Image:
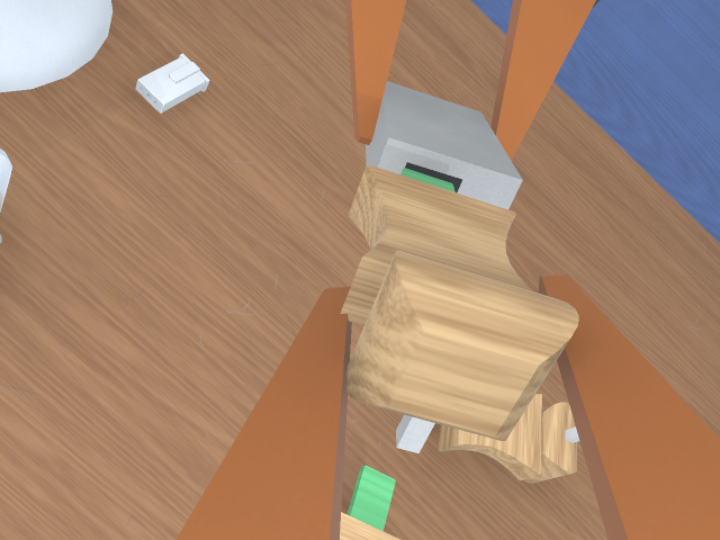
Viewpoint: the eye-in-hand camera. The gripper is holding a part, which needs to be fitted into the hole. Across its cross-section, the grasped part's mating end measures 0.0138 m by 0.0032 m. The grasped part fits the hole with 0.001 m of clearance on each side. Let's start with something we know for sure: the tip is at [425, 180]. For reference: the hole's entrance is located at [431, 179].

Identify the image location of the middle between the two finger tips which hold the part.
[444, 289]
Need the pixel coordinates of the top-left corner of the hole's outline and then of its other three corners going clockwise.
[407, 162], [462, 179], [455, 196], [400, 179]
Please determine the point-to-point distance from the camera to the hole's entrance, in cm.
17.1 cm
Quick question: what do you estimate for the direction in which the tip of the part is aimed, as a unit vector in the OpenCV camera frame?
[0.03, -0.51, 0.86]
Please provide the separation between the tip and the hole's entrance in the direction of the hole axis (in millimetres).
2.1 mm
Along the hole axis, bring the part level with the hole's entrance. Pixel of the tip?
[425, 177]
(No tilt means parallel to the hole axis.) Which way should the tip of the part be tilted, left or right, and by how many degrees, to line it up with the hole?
Left, 2 degrees
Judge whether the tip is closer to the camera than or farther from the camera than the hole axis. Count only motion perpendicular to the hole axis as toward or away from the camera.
Closer
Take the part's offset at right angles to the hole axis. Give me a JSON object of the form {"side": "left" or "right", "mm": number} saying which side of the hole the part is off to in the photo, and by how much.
{"side": "left", "mm": 1.5}
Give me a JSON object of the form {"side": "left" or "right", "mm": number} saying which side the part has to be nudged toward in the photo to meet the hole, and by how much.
{"side": "right", "mm": 1.5}
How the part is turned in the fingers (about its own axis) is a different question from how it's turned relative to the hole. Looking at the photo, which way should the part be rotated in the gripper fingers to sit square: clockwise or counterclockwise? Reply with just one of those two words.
counterclockwise
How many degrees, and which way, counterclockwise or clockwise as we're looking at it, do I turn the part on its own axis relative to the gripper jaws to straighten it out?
24 degrees counterclockwise
